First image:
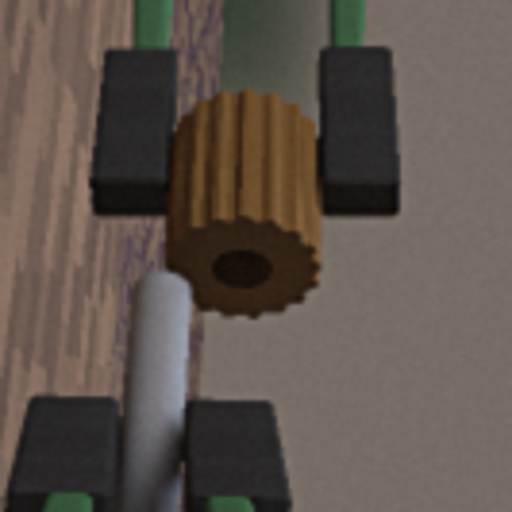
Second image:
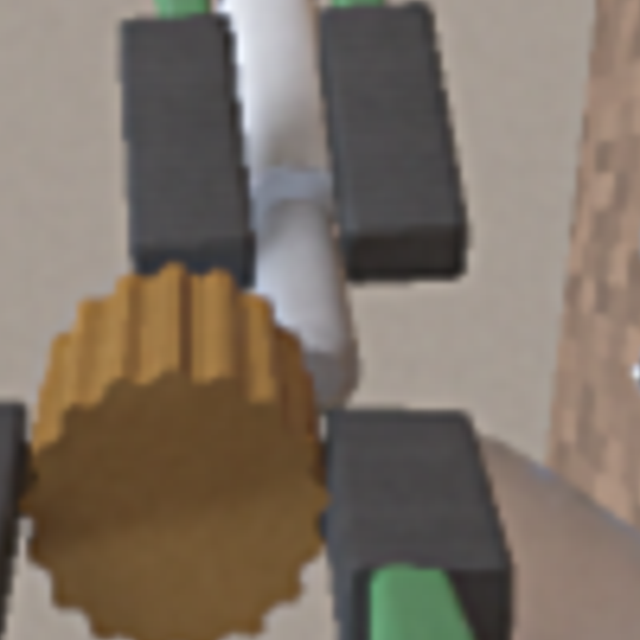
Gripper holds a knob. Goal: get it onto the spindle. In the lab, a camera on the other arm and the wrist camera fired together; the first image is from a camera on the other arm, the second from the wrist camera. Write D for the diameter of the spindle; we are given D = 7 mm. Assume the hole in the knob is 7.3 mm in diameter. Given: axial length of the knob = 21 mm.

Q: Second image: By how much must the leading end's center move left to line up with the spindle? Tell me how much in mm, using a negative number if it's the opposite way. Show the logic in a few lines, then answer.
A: Leading end at [177, 396], spindle at [312, 377]
Gap along the axis ≈ 2.6 mm
Pushed straight on, it lands at [177, 383]
Its miss has a component of 134.8 px left
Scale that way ≈ 14.22 px/mm
Offset = 134.8 / 14.22 = 9.5 mm
=> -9.5

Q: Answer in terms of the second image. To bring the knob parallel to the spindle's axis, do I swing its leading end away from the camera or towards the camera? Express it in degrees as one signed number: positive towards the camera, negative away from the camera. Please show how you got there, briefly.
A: If it were straight, the knob would be seen about 20° from end-on
It's seen about 20° from end-on
Its rear end leans 20 - 20 = 0°
=> 0
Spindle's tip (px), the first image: [162, 281]
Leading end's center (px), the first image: [242, 269]
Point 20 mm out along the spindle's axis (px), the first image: [170, 161]
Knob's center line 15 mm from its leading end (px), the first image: [244, 178]
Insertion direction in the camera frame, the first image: [-0.04, 0.72, -0.69]
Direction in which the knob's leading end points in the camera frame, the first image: [-0.04, 0.72, -0.69]
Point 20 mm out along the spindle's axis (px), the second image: [325, 483]
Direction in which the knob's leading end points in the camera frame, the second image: [-0.02, -0.22, 0.98]
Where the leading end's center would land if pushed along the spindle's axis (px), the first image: [242, 286]

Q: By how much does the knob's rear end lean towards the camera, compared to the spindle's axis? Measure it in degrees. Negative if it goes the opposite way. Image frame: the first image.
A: 0
